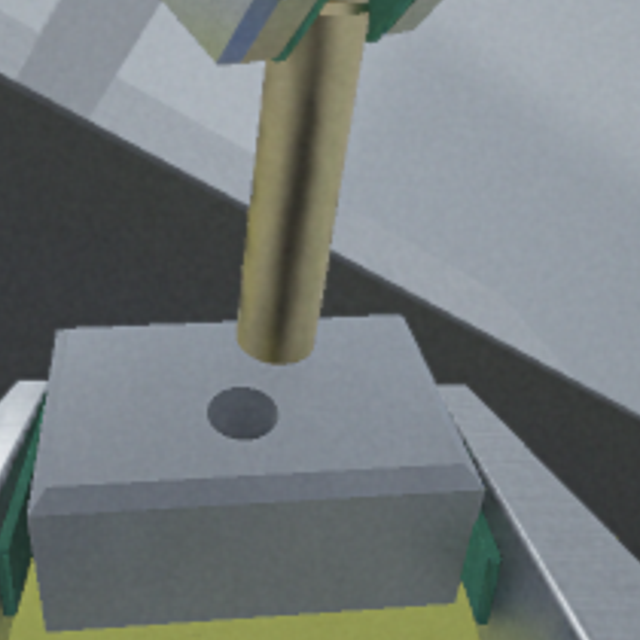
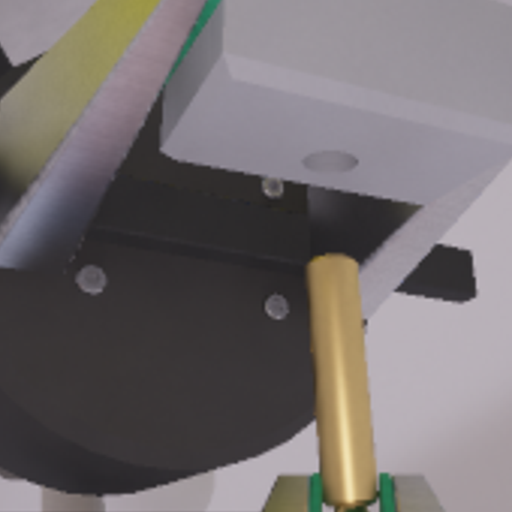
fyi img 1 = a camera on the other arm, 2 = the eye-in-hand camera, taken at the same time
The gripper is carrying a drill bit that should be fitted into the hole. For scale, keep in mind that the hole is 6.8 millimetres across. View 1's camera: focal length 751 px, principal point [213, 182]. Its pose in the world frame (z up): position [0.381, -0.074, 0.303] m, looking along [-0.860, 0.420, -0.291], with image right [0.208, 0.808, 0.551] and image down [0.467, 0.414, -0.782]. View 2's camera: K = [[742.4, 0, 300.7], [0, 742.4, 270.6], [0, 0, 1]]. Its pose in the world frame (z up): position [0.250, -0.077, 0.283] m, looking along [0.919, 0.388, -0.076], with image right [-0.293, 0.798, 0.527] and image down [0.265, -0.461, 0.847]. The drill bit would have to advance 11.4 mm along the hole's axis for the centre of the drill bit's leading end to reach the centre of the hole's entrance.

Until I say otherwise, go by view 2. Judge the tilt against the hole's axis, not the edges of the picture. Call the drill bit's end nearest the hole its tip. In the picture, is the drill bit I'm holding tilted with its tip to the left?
Yes
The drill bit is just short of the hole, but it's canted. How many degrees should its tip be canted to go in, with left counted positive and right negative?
-4°
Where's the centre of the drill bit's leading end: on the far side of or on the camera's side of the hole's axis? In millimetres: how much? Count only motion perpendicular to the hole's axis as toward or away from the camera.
far side, 4.2 mm
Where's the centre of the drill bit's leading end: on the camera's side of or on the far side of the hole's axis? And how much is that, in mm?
far side, 4.2 mm
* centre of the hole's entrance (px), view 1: [242, 412]
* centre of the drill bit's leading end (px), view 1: [274, 344]
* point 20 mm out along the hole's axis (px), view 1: [249, 234]
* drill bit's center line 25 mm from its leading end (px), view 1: [313, 55]
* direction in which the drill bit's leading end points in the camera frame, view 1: [-0.07, 0.89, 0.44]
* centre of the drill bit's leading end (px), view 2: [330, 260]
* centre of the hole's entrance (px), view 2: [330, 162]
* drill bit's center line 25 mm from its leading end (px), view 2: [347, 467]
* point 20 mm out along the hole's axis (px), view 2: [331, 320]
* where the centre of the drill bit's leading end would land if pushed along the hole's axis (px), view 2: [330, 176]
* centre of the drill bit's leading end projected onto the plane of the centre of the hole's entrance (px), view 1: [268, 442]
